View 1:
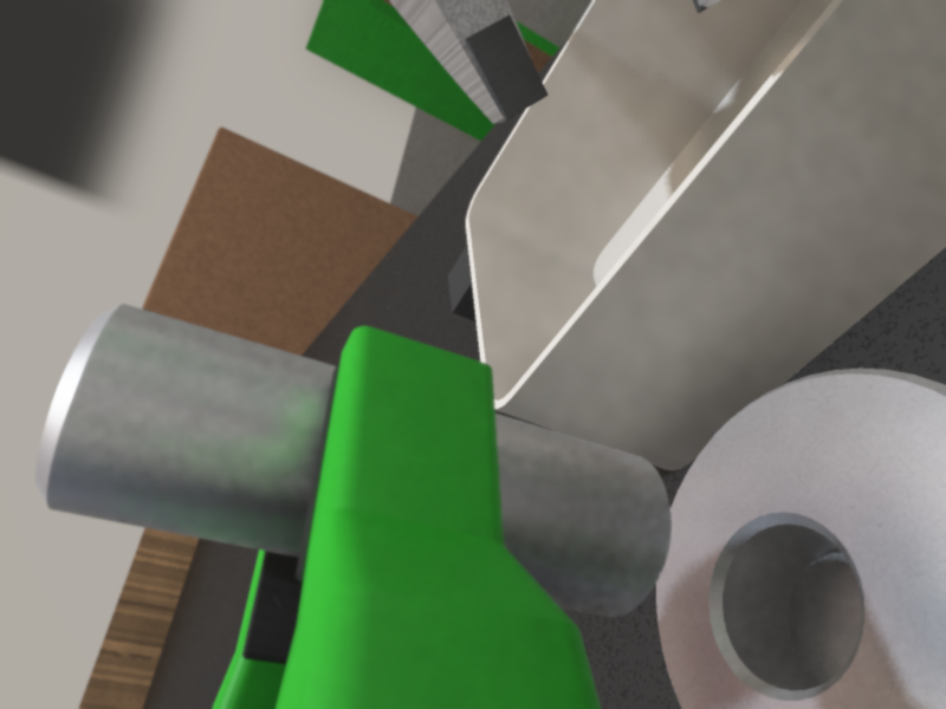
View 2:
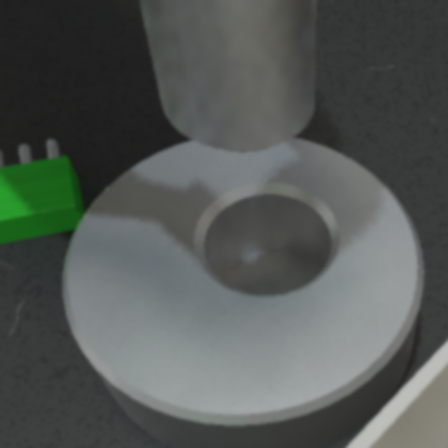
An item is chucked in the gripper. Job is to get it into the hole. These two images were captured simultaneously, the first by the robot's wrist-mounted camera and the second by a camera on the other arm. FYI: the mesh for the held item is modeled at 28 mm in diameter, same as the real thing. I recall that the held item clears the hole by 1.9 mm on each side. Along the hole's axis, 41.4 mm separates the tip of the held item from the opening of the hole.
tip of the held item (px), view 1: (625, 534)
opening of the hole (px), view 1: (777, 601)
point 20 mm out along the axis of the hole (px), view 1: (704, 581)
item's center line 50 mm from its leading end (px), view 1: (354, 468)
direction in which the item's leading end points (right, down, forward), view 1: [0.90, 0.29, 0.33]
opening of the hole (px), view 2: (267, 237)
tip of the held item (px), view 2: (240, 107)
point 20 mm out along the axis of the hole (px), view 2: (258, 176)
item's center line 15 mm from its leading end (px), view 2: (232, 28)
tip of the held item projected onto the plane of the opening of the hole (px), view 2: (263, 251)
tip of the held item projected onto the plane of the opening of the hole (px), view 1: (787, 581)
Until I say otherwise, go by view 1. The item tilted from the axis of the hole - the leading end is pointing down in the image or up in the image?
up
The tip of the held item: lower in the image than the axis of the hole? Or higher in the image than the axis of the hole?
higher
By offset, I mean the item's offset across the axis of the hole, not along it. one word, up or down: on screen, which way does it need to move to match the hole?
down
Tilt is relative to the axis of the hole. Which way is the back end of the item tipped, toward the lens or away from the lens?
Away from the lens
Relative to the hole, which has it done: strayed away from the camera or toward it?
toward
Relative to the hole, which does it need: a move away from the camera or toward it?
away
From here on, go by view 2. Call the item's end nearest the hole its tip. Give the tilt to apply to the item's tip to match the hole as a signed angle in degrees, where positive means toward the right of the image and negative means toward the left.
+3°
